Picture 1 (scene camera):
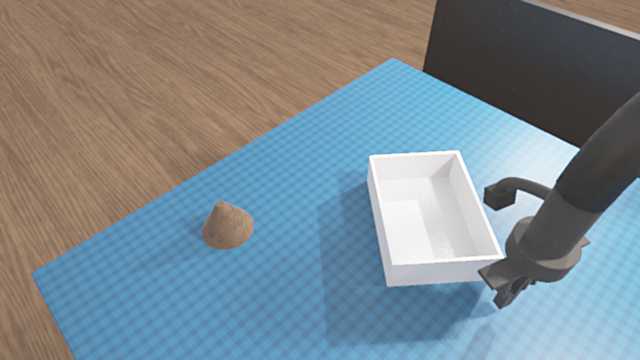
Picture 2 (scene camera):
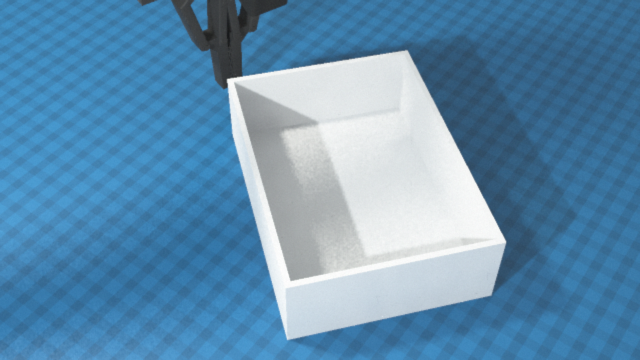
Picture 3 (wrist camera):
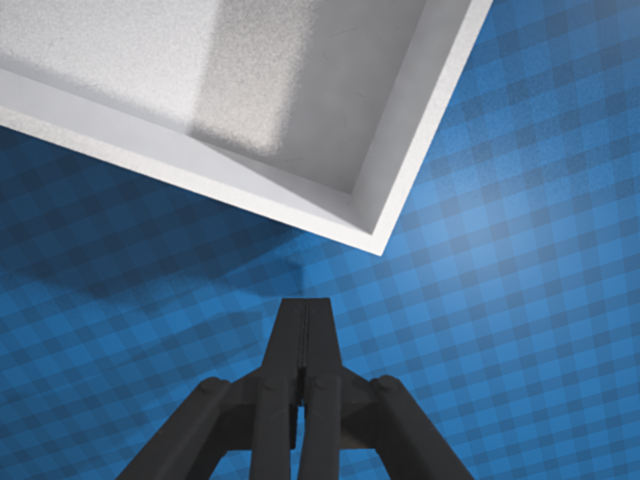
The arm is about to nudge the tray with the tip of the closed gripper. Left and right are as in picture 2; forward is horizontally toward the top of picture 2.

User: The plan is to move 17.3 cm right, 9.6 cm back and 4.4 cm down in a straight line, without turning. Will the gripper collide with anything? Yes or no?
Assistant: Yes
